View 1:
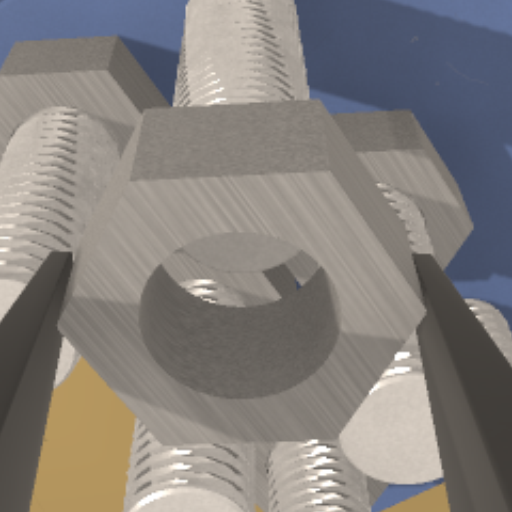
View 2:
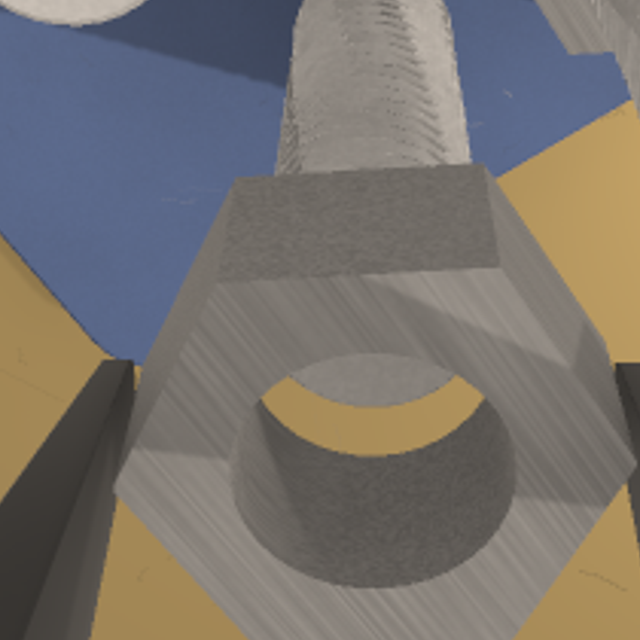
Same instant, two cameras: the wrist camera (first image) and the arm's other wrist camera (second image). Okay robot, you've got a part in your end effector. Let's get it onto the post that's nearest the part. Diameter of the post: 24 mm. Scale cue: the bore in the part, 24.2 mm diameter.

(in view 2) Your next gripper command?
It's lined up and straight, so slide it straight on.

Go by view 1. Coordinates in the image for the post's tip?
(240, 207)

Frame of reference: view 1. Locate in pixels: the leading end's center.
(240, 233)

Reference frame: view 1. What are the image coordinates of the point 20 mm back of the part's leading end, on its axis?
(239, 317)

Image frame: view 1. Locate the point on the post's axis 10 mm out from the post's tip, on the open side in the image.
(240, 243)

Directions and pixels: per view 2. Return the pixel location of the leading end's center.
(372, 351)

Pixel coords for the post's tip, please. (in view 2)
(372, 314)

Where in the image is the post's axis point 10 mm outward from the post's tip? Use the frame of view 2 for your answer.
(371, 366)

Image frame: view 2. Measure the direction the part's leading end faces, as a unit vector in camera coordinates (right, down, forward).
[0.02, -0.49, 0.87]

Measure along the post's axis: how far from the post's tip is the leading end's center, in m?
0.007 m

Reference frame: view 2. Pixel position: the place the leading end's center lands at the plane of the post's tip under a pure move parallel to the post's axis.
(372, 314)

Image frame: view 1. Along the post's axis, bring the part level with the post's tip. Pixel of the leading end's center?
(240, 207)
